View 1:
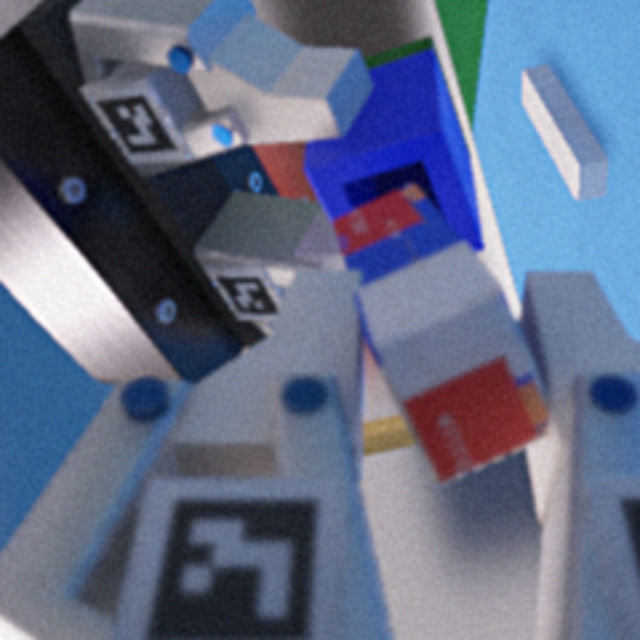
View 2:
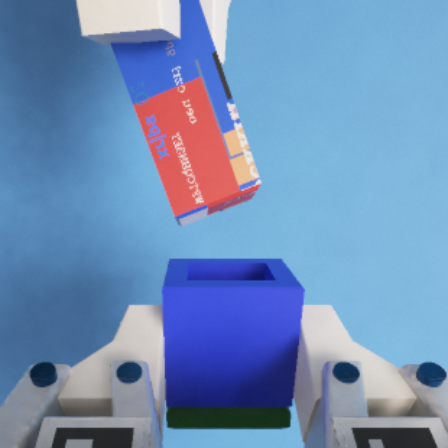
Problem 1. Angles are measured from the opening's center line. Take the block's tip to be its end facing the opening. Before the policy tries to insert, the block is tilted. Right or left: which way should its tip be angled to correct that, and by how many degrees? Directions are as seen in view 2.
Left, 22 degrees
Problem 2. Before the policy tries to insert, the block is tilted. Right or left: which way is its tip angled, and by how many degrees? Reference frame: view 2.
Right, 22 degrees
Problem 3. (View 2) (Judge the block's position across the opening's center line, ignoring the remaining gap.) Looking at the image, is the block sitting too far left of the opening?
Yes
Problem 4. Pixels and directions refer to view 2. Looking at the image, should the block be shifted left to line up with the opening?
No
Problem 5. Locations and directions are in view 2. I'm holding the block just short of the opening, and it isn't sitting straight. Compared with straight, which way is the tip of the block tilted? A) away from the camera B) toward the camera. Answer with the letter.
B
